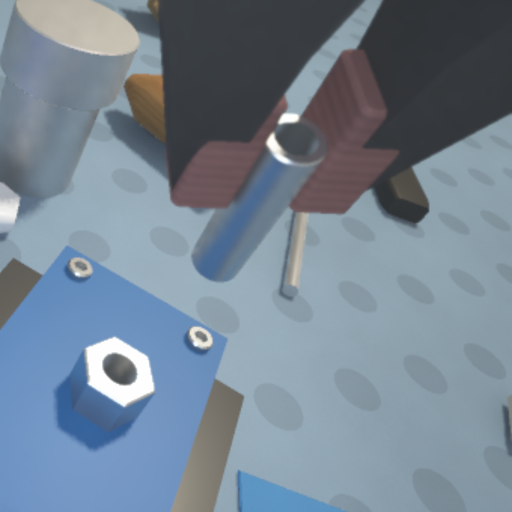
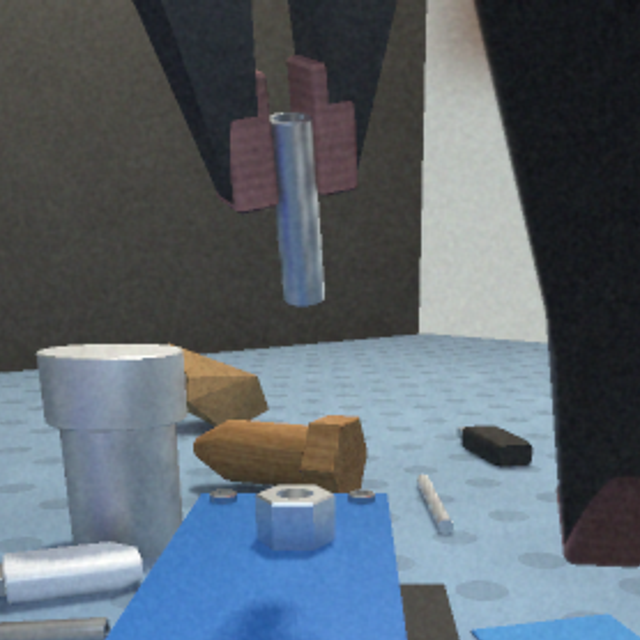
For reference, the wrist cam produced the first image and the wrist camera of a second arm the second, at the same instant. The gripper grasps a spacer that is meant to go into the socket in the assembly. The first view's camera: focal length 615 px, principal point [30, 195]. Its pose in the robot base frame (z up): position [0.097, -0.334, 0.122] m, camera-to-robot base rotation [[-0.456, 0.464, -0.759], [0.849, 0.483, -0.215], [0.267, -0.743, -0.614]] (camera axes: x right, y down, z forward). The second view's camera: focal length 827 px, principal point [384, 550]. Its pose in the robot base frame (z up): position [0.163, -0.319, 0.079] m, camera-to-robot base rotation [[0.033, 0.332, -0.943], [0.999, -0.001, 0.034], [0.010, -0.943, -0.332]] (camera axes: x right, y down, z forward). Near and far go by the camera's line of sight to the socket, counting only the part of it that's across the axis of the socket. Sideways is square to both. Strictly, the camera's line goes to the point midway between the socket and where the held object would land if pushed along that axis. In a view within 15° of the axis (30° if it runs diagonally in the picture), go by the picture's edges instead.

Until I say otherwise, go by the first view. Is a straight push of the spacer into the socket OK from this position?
Not yet. Swing the spacer's tail end 21° away from the viewer, pivoting on its leading end. Shift the spacer 3.0 mm to the left and 4.4 mm away from the viewer. Then guide it straight in.
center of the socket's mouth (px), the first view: [119, 368]
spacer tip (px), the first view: [215, 260]
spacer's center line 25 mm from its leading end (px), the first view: [293, 141]
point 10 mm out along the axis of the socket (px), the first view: [142, 333]
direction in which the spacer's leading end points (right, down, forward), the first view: [-0.05, 0.54, 0.84]
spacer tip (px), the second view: [304, 297]
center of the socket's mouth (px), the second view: [294, 493]
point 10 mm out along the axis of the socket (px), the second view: [293, 436]
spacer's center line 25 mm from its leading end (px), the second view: [288, 121]
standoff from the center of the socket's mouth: 33.0 mm
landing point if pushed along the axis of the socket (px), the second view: [308, 500]
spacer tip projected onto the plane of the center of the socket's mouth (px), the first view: [124, 396]
